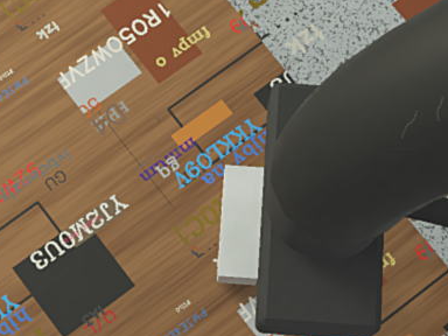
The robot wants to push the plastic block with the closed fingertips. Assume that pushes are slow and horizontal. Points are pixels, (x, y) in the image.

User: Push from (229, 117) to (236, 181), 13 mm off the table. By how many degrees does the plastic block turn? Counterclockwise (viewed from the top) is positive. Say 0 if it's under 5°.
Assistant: 0
